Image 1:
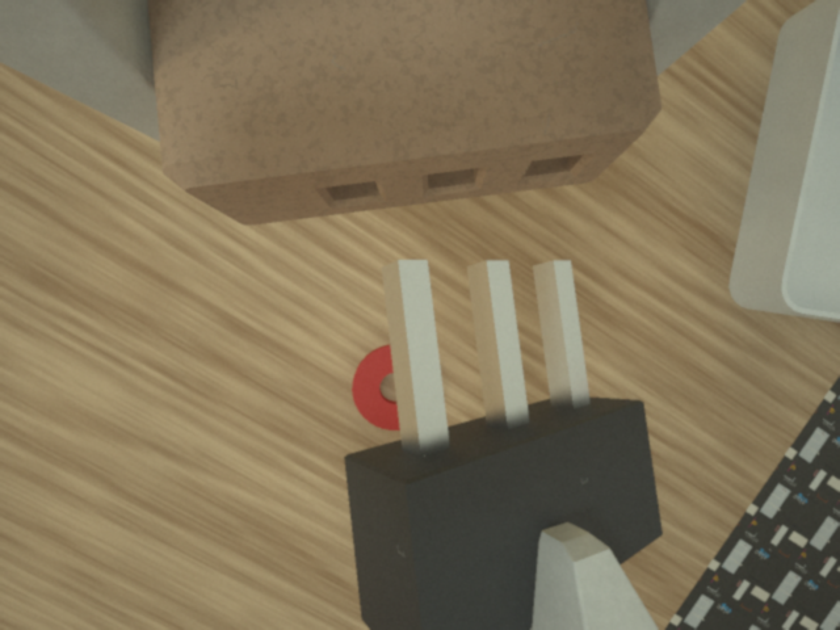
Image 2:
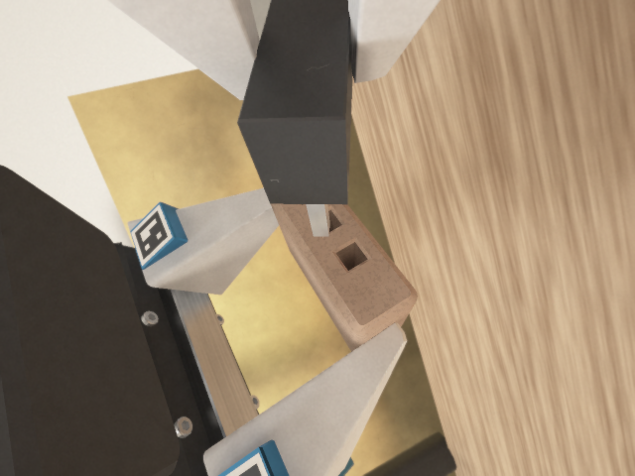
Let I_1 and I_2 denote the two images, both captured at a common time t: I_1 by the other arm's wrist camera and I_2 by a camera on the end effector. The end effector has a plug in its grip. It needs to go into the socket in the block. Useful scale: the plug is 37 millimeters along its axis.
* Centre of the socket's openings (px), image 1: (453, 182)
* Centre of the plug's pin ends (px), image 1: (487, 263)
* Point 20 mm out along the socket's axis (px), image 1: (474, 350)
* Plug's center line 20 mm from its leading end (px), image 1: (508, 427)
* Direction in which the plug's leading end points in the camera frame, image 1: [-0.12, -0.99, 0.05]
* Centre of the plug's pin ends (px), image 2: (325, 187)
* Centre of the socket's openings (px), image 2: (327, 221)
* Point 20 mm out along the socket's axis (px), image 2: (320, 172)
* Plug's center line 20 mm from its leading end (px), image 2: (317, 124)
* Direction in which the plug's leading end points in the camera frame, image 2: [0.10, 0.47, 0.88]
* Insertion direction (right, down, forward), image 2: [0.10, 0.47, 0.88]
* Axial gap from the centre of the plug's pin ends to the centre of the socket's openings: 9.7 mm
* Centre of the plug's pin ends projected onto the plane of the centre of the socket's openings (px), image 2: (327, 209)
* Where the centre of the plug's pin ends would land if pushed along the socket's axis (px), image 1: (477, 186)
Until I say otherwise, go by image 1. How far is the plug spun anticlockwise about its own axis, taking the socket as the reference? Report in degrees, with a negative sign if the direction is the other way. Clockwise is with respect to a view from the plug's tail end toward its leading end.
-35
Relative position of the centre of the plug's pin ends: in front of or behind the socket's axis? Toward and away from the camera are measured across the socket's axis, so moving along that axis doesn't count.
Behind
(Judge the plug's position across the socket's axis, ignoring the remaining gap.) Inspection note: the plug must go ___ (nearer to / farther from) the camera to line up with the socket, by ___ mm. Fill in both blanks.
Nearer to, 2.5 mm
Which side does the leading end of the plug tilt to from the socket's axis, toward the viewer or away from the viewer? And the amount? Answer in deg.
0 degrees
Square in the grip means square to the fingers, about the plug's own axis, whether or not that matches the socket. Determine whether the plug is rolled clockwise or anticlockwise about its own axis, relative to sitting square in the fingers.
Clockwise
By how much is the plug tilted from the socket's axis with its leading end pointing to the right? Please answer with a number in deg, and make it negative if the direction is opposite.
0
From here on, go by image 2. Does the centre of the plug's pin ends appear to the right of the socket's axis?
Yes
